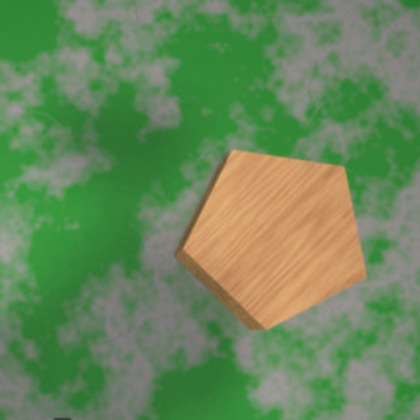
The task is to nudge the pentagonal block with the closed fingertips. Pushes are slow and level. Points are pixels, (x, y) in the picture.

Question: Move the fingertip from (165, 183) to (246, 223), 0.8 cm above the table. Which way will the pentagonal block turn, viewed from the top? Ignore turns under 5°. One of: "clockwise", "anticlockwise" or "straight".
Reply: straight

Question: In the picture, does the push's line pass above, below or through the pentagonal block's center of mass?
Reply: Through it

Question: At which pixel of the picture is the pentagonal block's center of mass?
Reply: (269, 238)
